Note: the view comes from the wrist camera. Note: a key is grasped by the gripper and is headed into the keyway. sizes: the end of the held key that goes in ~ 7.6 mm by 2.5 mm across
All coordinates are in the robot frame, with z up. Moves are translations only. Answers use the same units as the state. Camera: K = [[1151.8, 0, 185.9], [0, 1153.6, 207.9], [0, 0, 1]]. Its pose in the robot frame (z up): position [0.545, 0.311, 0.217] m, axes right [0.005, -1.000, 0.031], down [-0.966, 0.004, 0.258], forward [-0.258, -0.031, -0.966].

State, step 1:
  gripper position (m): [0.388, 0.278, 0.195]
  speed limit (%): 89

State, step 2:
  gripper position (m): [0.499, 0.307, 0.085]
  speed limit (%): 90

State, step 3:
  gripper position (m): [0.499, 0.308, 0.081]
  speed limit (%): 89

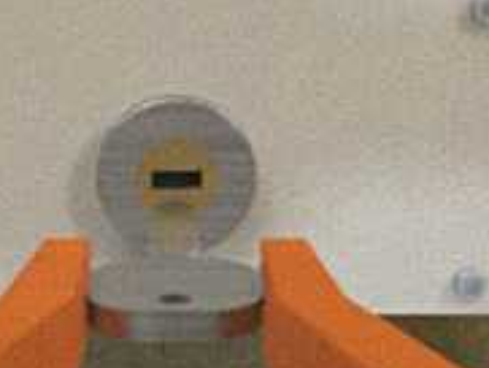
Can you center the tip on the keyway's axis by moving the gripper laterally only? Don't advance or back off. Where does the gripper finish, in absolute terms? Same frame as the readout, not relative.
[0.502, 0.308, 0.081]
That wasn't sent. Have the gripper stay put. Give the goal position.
[0.499, 0.308, 0.081]
